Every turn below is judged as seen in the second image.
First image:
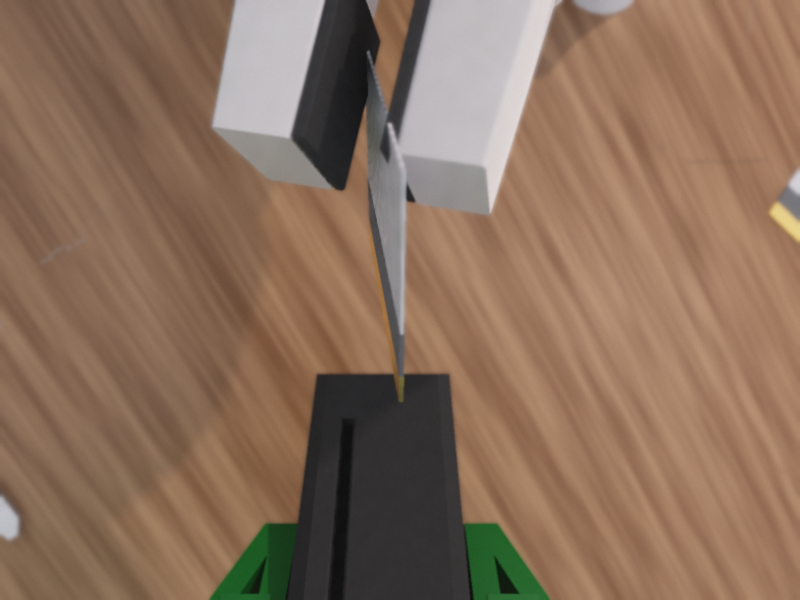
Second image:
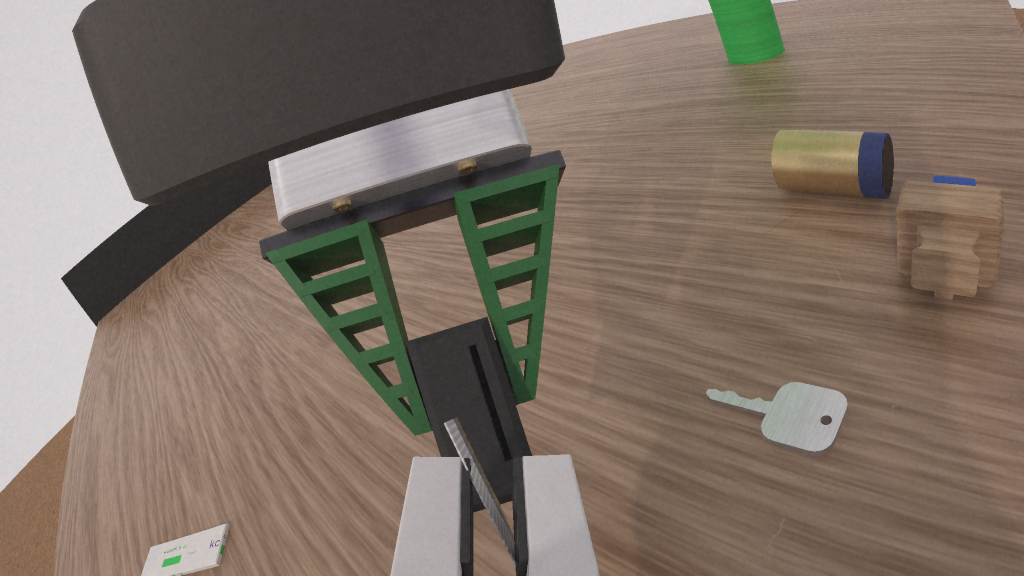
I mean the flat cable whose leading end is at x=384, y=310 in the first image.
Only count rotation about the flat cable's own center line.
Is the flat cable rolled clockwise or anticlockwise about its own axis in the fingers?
Anticlockwise
